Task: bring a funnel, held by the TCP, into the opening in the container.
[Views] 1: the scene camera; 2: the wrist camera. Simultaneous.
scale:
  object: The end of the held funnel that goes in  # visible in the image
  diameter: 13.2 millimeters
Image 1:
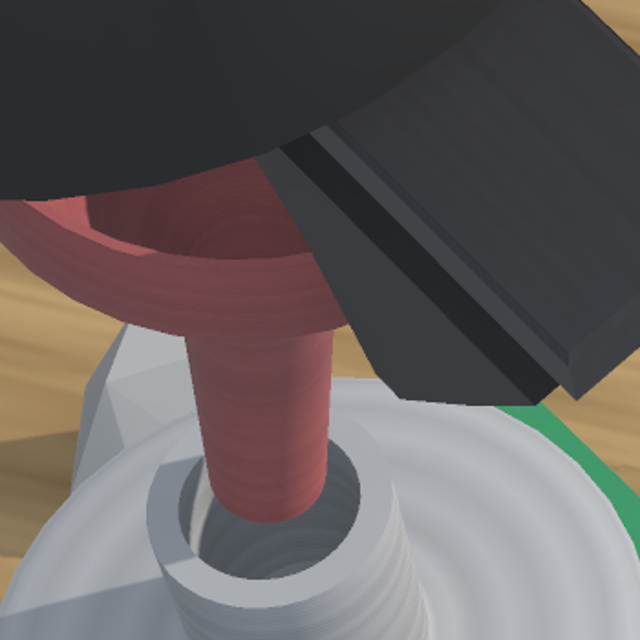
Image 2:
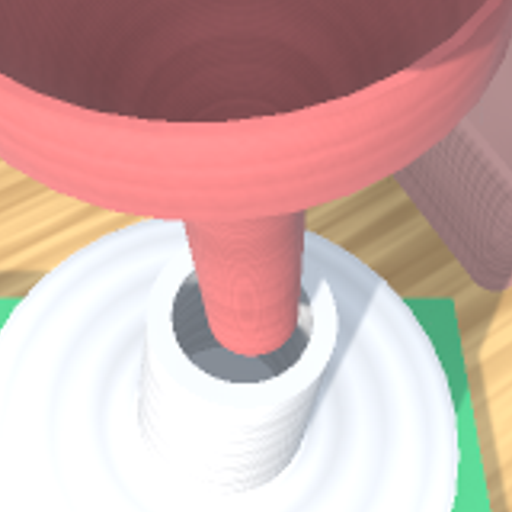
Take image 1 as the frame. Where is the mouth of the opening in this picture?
(269,501)

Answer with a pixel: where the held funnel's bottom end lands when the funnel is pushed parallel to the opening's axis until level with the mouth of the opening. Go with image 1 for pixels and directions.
(273,489)

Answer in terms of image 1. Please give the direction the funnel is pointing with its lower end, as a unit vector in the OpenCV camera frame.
[-0.12, 0.47, 0.87]

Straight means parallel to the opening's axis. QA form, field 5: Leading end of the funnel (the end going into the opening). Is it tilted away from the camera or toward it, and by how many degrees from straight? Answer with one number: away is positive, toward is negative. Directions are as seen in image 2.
6°

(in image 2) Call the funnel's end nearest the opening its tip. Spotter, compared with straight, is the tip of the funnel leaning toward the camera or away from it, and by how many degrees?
Away from the camera, 6°

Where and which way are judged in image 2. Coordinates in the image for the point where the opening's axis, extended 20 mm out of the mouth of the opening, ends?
(262,222)

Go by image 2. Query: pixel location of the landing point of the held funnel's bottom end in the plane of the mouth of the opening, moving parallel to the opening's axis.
(250,323)

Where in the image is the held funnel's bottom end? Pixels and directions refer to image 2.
(253,311)

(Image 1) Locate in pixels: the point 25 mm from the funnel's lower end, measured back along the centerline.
(259,332)

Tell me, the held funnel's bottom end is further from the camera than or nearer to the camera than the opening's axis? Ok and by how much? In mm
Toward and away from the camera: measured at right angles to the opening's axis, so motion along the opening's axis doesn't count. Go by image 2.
1 mm nearer

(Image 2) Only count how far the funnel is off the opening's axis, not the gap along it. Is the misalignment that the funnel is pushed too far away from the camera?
No

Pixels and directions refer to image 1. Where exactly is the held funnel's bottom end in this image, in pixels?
(267,471)

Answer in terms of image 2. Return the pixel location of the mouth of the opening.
(243,315)

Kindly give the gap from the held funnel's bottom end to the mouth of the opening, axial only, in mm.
3

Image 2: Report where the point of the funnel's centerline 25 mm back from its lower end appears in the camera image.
(244,202)

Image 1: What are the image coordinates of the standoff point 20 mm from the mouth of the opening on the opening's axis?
(230,379)

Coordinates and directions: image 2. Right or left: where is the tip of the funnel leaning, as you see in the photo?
right

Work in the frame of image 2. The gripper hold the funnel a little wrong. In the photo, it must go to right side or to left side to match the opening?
Left side

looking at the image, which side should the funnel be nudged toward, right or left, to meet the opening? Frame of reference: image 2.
left

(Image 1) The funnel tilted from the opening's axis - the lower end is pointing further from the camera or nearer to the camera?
further

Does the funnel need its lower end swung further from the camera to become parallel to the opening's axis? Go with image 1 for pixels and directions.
no

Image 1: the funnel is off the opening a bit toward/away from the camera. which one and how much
away, 1 mm

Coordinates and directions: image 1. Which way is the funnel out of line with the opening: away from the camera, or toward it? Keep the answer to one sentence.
It is out of line away from the camera.
